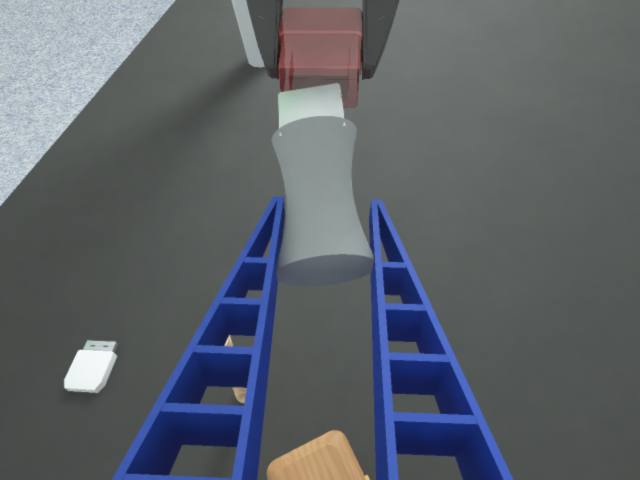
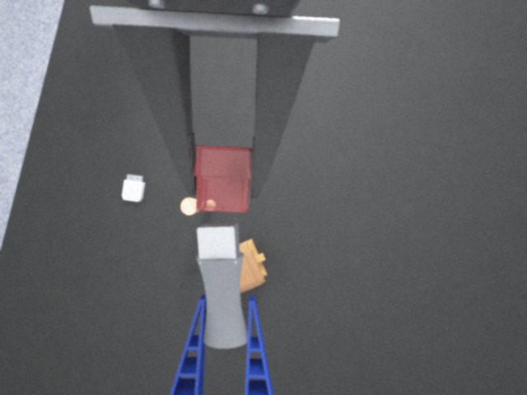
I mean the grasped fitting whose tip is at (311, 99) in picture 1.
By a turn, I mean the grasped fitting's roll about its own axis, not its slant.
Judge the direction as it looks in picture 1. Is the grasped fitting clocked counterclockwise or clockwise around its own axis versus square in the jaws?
counterclockwise

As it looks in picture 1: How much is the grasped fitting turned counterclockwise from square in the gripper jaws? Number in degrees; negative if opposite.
8

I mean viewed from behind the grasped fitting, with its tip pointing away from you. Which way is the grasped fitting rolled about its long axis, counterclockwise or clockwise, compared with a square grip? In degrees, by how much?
8° counterclockwise

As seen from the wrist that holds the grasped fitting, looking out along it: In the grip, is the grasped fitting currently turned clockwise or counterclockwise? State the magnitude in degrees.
8° counterclockwise
